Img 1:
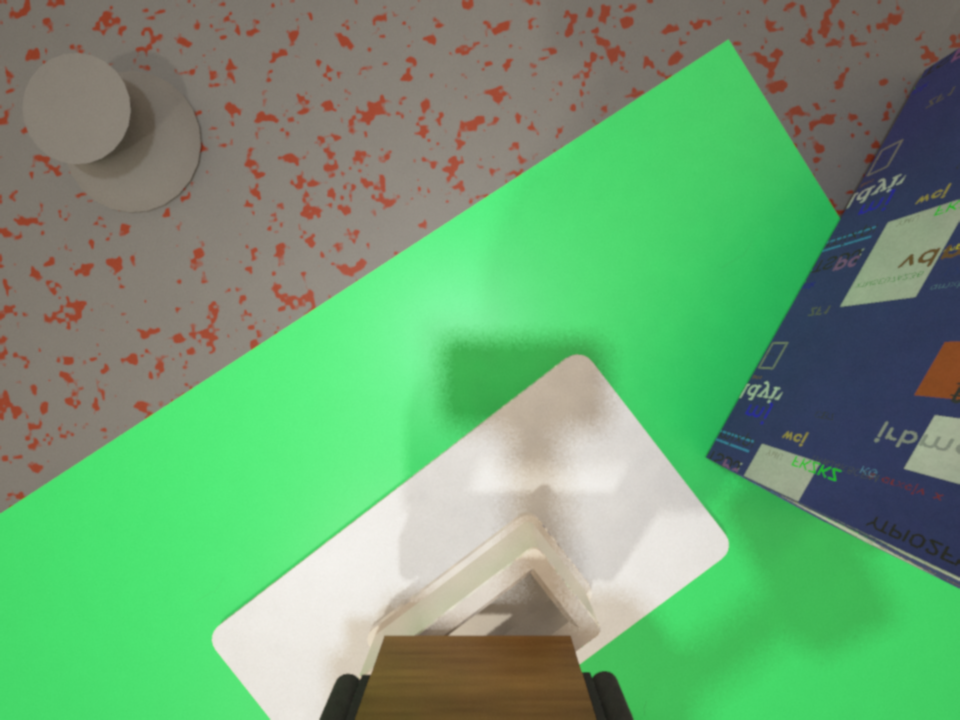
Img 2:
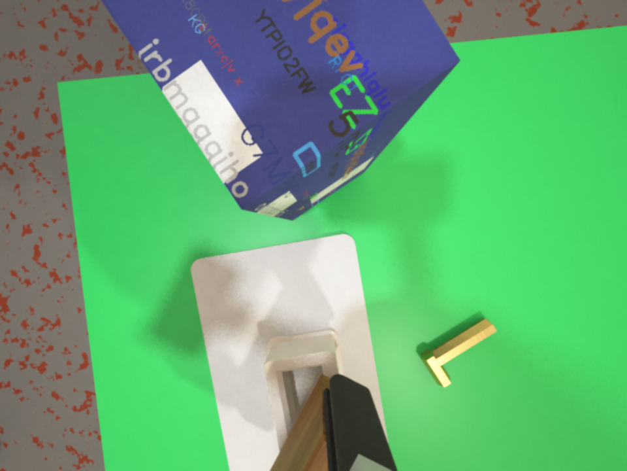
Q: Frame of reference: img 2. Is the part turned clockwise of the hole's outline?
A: Yes.

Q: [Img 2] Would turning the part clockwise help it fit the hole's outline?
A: No.
